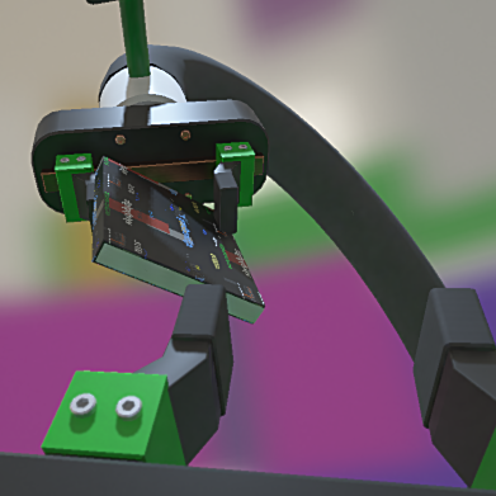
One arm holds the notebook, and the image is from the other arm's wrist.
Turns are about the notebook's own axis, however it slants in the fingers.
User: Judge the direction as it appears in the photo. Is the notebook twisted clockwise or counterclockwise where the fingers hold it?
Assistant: Clockwise
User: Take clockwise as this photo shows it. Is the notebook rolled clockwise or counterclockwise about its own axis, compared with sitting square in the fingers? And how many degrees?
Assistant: Clockwise, 32 deg
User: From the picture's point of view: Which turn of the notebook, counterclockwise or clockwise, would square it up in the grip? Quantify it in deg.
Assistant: Counterclockwise, 32 deg
